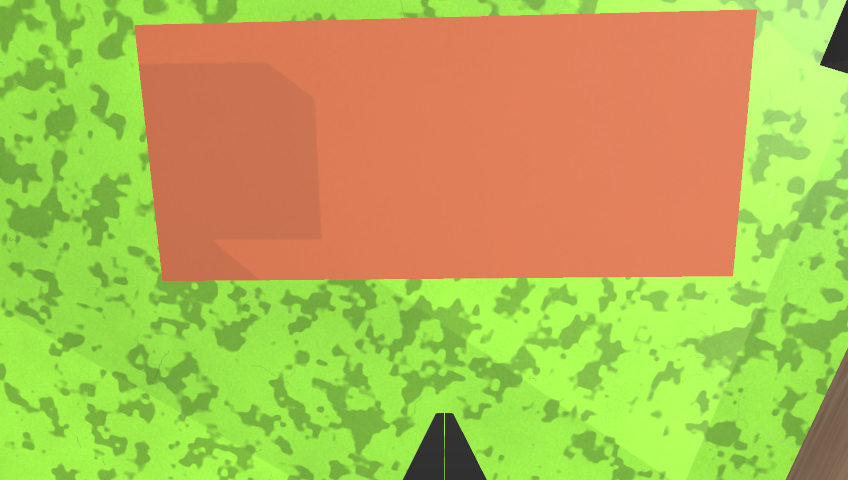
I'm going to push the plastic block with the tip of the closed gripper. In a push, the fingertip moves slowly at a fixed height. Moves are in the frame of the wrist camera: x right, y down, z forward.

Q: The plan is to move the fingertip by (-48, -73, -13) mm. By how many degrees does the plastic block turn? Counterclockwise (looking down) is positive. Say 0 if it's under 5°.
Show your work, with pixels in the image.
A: The push goes from (444, 418) to (243, 129).
In the image, it goes mostly up.
The center of mass is at (441, 148).
The push's line passes left of the center of mass.
Pushing up, left of the center of mass, turns it clockwise.
Answer: -30
